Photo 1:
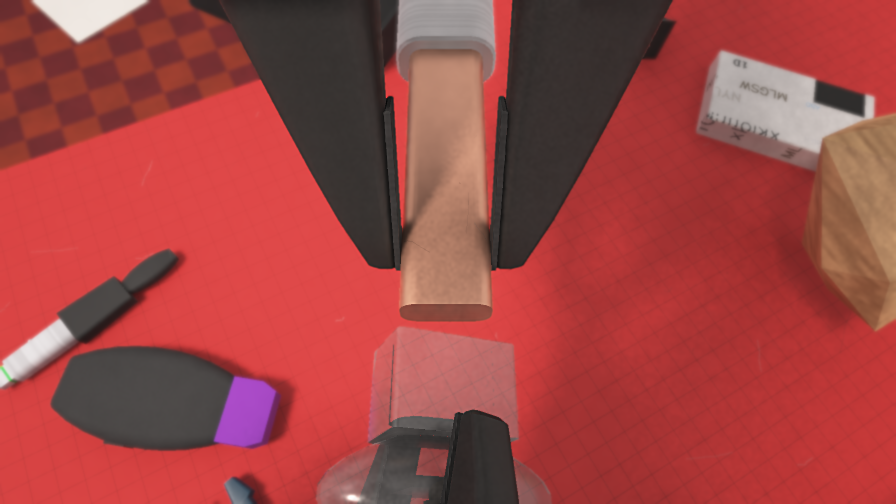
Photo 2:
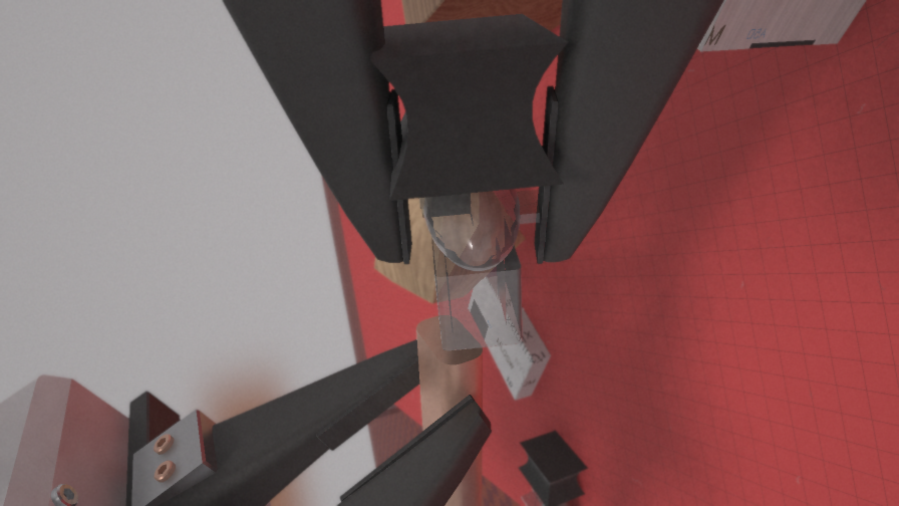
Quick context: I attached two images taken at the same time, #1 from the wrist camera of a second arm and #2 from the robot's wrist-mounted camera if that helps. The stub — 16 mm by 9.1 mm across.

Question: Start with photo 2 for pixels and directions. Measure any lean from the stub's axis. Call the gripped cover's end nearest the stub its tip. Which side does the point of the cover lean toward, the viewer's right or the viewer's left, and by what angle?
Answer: The viewer's right, 3°
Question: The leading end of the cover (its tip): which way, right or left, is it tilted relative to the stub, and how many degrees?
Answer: Right, 3°
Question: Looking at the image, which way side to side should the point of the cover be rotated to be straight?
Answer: Left
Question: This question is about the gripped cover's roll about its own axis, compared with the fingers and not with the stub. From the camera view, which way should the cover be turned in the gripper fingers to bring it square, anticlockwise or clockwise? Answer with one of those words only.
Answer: clockwise
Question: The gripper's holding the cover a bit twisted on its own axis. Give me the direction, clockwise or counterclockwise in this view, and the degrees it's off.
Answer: Counterclockwise, 6°
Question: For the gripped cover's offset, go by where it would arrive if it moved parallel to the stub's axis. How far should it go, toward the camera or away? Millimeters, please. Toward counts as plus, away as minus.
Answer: +2.2 mm
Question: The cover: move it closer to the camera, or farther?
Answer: Closer
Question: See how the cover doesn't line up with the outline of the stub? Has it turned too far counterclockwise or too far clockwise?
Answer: clockwise
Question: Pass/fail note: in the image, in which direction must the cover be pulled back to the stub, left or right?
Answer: Left
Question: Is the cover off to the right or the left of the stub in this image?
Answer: The right
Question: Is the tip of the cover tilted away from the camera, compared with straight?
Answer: Yes
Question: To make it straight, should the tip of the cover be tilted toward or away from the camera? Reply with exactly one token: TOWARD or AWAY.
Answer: TOWARD
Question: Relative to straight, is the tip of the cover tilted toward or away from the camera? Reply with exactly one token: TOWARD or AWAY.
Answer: AWAY
